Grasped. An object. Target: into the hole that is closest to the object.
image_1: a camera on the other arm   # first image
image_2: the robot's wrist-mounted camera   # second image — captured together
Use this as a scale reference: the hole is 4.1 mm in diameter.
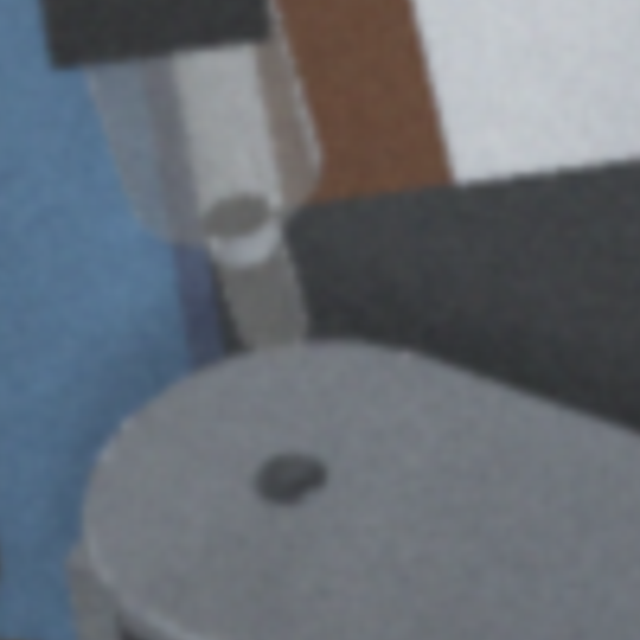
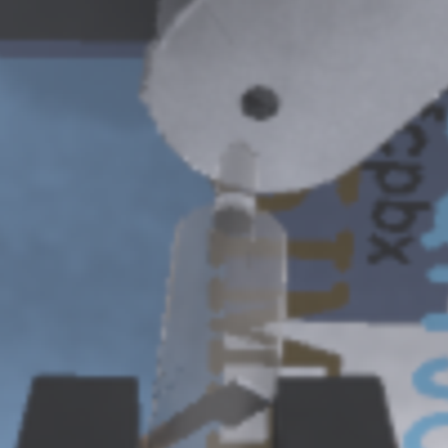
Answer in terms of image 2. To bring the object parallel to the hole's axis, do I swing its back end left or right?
Right
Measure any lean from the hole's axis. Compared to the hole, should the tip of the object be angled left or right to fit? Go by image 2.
Left.
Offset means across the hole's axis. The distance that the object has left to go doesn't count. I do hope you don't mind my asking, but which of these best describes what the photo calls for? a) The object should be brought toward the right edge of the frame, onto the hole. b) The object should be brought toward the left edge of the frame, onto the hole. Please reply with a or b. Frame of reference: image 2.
a
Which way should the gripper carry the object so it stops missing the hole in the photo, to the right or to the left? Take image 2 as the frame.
It should carry it to the right.
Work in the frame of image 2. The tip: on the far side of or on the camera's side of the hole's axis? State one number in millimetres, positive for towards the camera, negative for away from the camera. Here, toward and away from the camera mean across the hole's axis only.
0.4
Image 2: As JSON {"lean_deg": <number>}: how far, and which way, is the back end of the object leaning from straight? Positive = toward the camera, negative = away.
{"lean_deg": -8}
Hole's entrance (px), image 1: (290, 478)
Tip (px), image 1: (281, 349)
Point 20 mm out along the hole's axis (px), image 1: (258, 209)
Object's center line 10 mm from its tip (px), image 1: (237, 214)
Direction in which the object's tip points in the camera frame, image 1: [0.10, 0.75, 0.66]
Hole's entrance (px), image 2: (259, 103)
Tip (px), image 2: (240, 146)
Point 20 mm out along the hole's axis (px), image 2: (256, 228)
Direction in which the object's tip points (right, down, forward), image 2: [0.08, -0.79, 0.61]
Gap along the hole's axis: 8.2 mm
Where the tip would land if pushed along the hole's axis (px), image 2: (242, 99)
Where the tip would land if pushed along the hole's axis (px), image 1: (293, 456)
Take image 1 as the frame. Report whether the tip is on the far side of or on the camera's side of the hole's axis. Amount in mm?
1.8 mm to the far side
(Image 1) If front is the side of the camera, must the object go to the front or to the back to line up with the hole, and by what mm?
To the front, 1.8 mm.
